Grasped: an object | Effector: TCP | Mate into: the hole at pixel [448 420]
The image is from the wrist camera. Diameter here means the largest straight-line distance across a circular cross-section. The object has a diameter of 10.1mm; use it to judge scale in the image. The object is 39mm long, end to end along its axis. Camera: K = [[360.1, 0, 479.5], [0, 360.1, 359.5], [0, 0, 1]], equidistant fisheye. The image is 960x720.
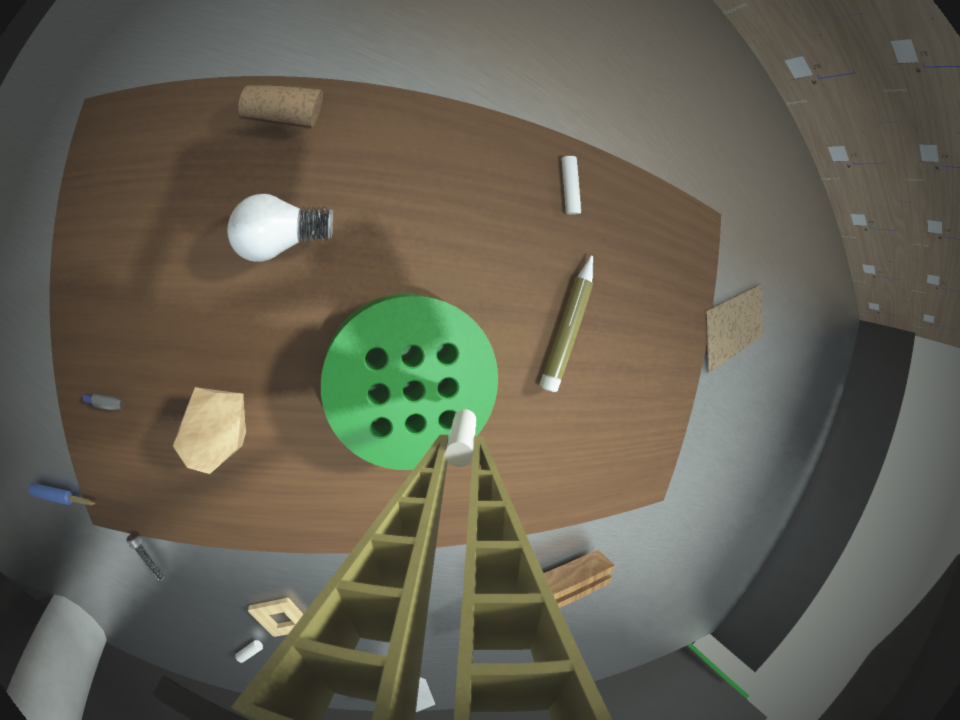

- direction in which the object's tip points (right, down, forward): [0.01, -0.18, 0.98]
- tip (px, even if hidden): (464, 419)
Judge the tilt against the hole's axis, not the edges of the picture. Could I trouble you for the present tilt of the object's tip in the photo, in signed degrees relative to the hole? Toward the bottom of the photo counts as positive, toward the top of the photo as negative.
+3°
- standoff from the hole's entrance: 27.6 mm
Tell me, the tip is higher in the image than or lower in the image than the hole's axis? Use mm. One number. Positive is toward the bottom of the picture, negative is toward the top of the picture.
-11.7
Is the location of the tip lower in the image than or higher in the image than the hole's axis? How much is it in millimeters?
11.7 mm higher
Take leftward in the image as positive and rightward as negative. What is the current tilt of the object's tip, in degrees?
-21°
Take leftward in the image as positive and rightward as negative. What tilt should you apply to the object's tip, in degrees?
21°
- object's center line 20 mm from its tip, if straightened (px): (480, 436)
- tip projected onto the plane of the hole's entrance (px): (448, 400)
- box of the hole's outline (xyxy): [438, 410, 458, 429]
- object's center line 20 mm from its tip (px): (462, 435)
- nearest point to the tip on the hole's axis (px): (464, 441)
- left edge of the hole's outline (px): (438, 421)
